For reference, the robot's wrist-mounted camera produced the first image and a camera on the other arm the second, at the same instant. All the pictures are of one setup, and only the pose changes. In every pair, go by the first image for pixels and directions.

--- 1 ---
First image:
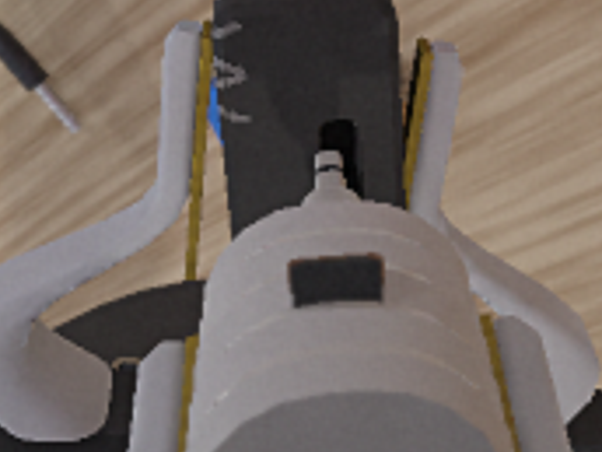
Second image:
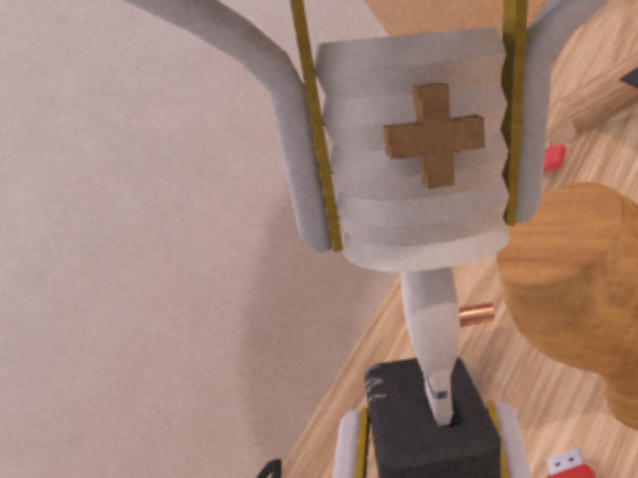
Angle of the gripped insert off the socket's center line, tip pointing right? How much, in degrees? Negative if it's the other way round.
+1.3
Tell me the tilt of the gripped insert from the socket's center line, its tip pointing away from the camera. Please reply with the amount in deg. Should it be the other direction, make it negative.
+0.4
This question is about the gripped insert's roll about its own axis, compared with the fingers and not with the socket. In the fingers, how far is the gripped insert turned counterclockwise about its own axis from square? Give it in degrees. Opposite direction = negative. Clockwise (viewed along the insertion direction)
0.0
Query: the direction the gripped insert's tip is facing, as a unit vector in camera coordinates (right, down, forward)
[-0.06, -0.37, 0.93]
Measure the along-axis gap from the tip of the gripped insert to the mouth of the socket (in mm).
0.2 mm

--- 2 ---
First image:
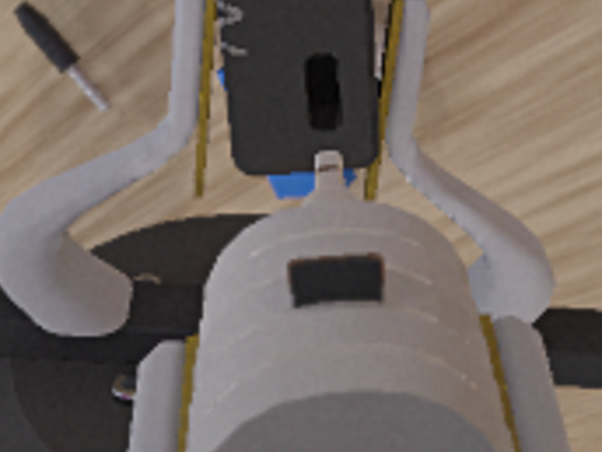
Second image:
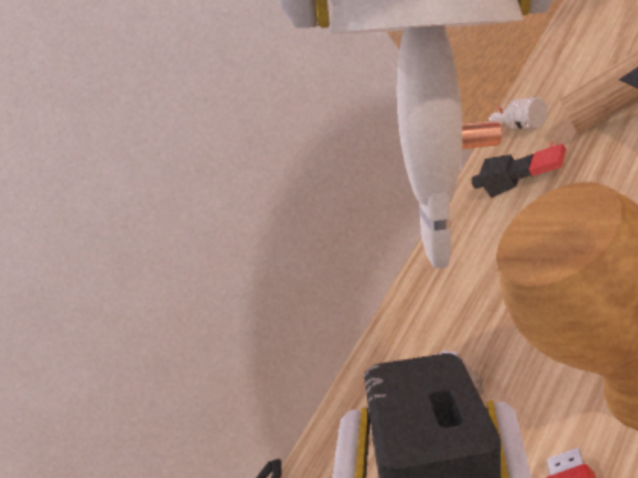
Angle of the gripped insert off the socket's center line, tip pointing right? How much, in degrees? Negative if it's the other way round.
0.0
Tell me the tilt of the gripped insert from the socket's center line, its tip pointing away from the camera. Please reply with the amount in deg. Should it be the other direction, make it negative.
0.0
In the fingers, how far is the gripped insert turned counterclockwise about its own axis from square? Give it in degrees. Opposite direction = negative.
0.0
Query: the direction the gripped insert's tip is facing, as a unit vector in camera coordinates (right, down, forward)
[-0.06, -0.37, 0.93]
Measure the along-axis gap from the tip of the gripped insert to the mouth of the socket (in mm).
23.2 mm

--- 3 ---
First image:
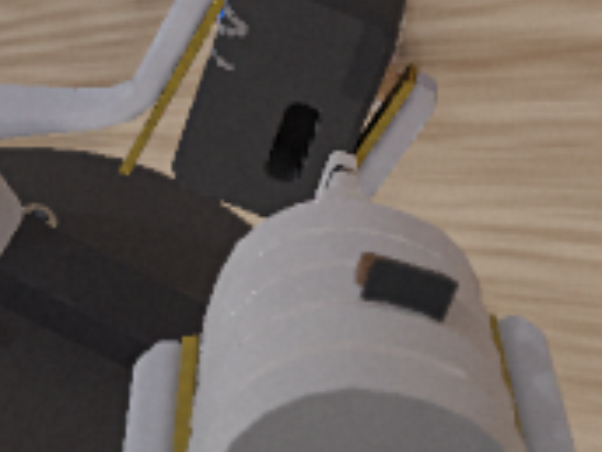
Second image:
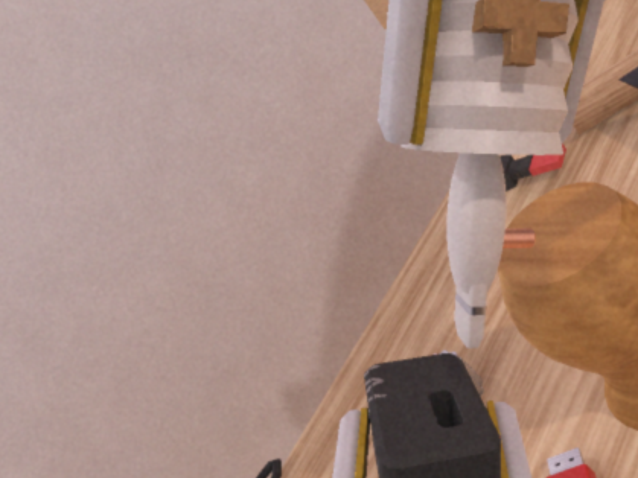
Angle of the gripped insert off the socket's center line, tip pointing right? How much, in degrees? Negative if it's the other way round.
-7.3
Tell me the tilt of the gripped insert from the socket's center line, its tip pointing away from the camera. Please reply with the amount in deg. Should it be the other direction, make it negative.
+5.7
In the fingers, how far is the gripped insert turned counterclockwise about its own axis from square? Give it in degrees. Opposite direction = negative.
-22.4
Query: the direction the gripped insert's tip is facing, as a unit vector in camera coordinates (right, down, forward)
[-0.06, -0.37, 0.93]
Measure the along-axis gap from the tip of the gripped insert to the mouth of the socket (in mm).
9.1 mm
